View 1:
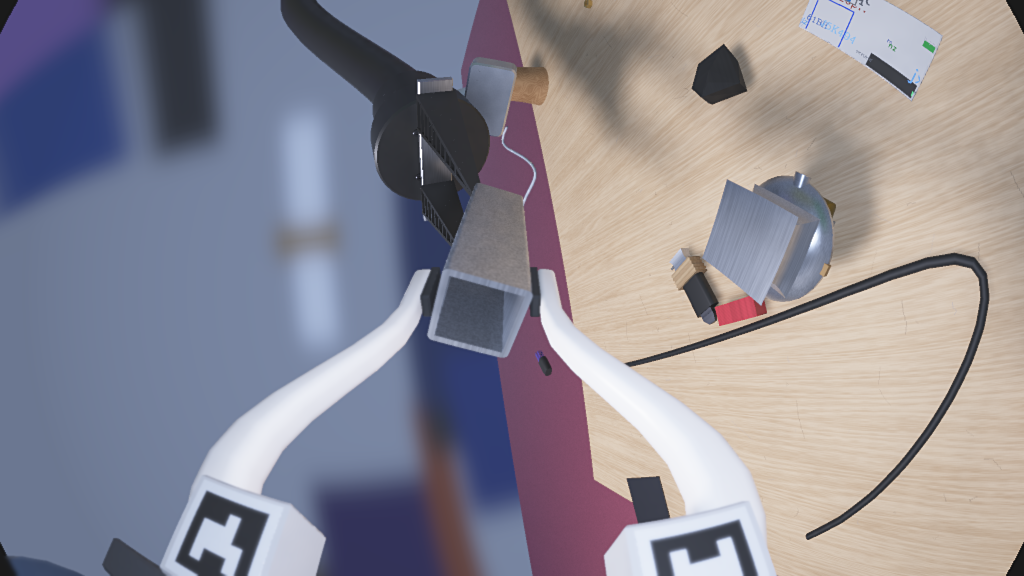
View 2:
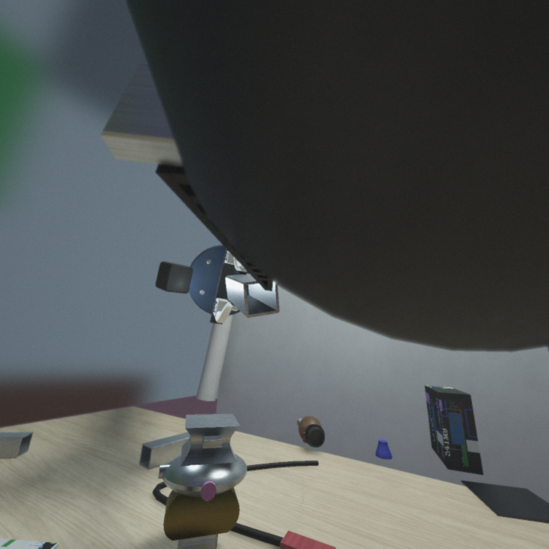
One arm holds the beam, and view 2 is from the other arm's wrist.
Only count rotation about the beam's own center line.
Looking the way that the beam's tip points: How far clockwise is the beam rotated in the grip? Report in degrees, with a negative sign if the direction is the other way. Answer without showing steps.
17.9
